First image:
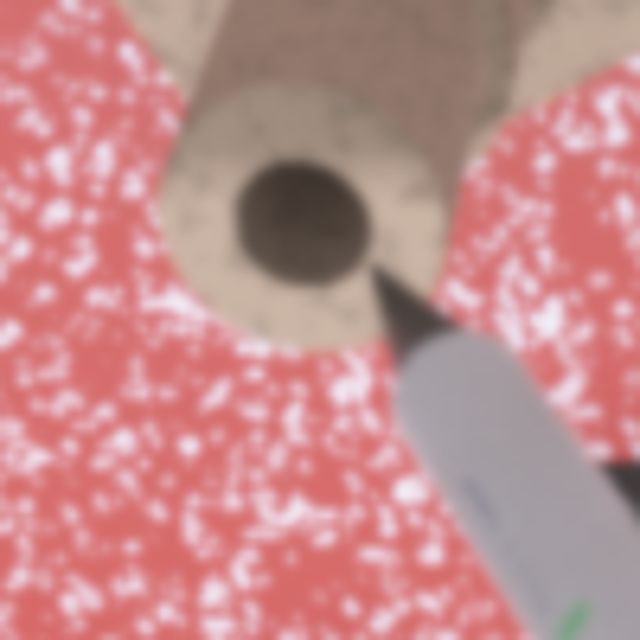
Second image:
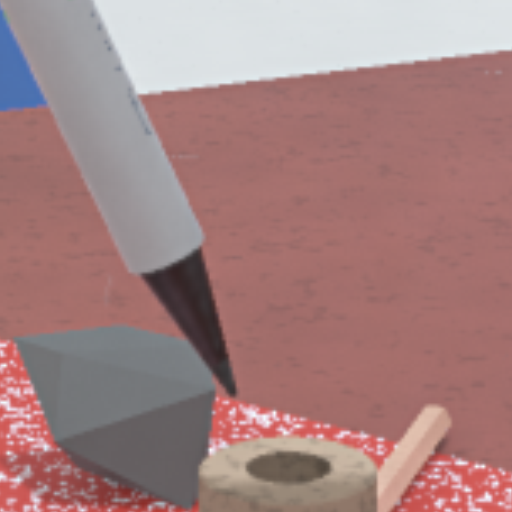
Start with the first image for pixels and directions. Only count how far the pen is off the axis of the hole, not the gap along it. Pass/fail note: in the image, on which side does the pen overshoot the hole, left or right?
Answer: Right
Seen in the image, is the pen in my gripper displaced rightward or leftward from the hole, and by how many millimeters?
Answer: Rightward, 5 mm
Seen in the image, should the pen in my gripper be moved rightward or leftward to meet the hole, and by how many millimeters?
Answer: Leftward, 5 mm
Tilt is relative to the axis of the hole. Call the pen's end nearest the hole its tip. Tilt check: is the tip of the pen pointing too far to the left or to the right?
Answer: left
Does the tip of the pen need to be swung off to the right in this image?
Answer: Yes.
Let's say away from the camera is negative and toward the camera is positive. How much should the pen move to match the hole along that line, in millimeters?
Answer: -3 mm
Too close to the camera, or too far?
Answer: Too close.
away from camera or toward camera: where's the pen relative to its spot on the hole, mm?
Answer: toward camera, 3 mm
